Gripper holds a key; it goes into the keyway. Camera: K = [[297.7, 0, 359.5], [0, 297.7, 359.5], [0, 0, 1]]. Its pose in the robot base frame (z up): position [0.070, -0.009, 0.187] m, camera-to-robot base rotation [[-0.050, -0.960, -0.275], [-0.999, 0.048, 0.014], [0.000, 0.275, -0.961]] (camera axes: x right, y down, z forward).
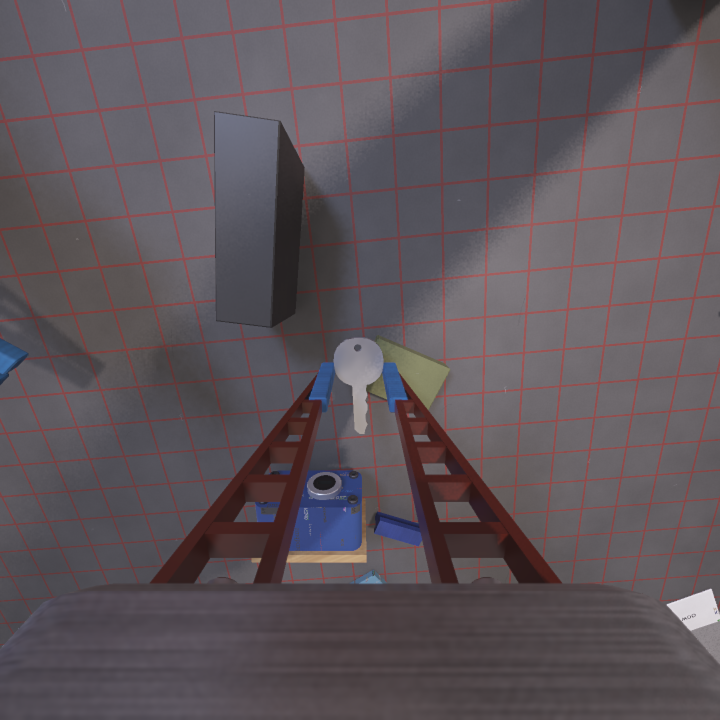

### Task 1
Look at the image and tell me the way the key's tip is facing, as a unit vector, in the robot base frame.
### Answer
[-1.00, 0.00, 0.01]
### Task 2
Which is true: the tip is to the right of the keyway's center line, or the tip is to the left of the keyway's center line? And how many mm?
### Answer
23.2 mm right
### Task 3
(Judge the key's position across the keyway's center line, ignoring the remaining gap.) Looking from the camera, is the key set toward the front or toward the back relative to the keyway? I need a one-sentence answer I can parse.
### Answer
It is set toward the front.
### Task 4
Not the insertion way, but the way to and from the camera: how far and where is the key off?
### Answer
7.7 mm too close to the camera
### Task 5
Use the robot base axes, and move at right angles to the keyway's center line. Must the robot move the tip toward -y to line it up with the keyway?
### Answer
no
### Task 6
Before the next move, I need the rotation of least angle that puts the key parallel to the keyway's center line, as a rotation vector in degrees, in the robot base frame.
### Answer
[0, -1, -3]
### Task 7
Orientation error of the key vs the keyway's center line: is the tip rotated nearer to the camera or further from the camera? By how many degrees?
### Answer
1 degree nearer
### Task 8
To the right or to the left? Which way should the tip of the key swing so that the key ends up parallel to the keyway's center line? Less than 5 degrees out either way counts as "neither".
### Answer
neither
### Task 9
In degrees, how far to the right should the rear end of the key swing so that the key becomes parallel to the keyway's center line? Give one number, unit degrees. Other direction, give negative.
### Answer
3
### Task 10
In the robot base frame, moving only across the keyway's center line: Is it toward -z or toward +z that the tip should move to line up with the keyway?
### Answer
-z
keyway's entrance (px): (324, 482)
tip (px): (362, 433)
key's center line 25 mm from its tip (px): (360, 392)
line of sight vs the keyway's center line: 52 degrees
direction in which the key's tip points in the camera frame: [0.05, 0.96, 0.26]
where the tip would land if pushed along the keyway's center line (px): (362, 489)
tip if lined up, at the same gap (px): (322, 427)
